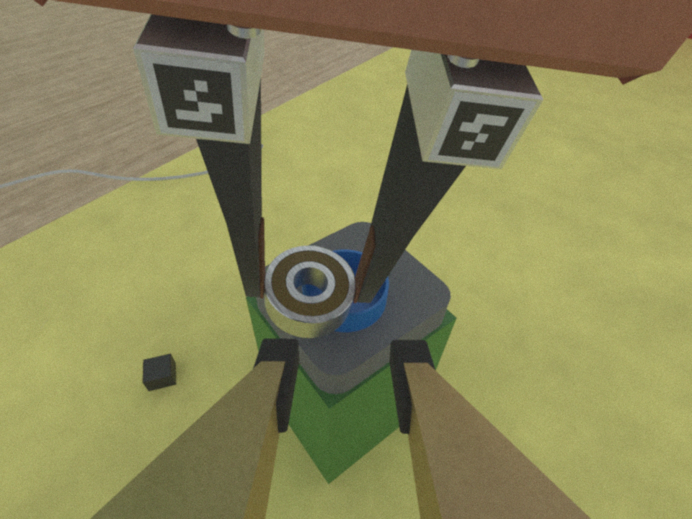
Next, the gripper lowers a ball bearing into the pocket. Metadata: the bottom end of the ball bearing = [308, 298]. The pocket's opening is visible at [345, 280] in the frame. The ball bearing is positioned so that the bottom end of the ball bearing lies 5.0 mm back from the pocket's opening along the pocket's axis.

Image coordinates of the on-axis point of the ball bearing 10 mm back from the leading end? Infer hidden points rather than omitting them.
[310, 284]
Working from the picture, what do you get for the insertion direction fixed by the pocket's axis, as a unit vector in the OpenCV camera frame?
[-0.03, 0.68, 0.74]
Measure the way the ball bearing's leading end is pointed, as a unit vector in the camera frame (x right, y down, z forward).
[-0.14, 0.57, 0.81]
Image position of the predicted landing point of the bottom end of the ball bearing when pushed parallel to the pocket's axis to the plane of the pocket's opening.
[308, 306]
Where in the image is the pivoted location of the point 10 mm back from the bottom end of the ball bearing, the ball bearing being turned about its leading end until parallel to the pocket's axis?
[307, 281]
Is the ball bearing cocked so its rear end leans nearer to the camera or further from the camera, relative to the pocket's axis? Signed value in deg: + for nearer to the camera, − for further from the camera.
8
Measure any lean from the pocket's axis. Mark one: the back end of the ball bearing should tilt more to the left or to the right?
left
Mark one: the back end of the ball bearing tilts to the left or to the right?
right
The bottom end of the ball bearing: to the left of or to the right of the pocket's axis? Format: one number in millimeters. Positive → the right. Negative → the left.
-15.0
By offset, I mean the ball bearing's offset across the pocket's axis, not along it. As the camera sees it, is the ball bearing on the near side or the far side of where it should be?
the near side
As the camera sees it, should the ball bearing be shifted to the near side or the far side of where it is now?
the far side
